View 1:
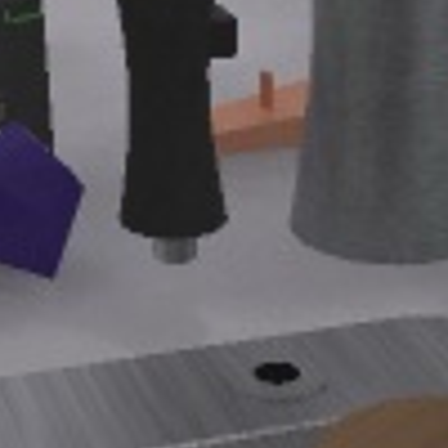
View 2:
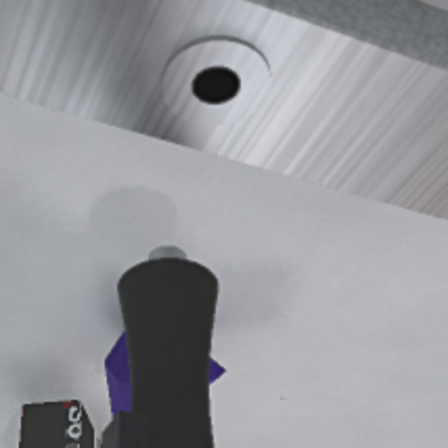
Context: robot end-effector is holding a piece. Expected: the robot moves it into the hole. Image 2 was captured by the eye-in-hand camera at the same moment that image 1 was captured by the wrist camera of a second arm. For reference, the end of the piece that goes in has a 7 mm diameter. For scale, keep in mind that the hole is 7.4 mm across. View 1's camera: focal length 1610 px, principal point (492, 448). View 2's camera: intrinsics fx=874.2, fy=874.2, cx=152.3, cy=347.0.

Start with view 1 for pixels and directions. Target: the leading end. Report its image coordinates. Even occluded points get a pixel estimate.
(175, 256)
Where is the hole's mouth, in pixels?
(277, 372)
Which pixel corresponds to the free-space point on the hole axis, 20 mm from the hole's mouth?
(276, 252)
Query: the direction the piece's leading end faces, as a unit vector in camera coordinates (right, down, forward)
[-0.07, 0.86, 0.51]
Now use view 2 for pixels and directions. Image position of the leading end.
(167, 257)
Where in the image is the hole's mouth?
(216, 85)
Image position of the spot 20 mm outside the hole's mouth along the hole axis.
(222, 187)
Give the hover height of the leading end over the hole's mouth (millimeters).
6
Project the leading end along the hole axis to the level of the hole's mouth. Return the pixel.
(166, 230)
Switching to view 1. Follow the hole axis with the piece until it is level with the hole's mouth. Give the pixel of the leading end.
(176, 289)
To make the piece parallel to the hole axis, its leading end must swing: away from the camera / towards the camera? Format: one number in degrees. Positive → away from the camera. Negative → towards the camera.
0.0
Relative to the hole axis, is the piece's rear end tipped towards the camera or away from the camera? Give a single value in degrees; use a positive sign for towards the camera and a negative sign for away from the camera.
0.0
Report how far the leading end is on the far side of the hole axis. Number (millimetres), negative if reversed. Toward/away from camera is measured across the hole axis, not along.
+30
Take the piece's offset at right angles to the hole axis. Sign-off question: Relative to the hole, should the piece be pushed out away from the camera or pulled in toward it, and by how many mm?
In toward the camera, 30 mm
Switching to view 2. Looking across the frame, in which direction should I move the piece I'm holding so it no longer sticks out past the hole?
To the right.
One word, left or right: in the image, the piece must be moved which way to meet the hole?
right
